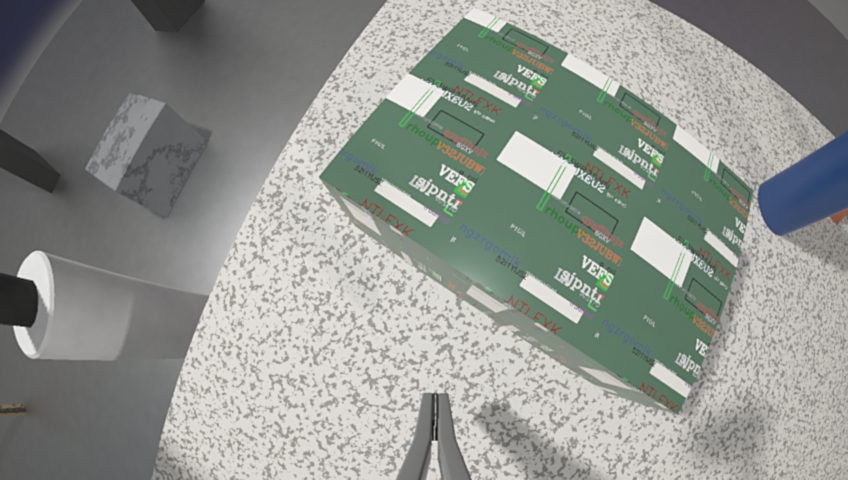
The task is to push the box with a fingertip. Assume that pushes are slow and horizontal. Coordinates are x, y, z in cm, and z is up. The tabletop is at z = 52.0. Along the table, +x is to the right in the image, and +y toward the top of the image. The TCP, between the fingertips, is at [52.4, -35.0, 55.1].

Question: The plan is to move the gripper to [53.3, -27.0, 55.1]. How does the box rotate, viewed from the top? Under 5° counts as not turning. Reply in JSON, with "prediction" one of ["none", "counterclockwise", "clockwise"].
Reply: {"prediction": "clockwise"}

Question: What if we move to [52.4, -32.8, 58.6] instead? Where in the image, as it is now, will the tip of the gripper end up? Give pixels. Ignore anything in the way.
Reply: [435, 359]

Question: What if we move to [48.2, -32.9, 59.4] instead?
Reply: [296, 358]
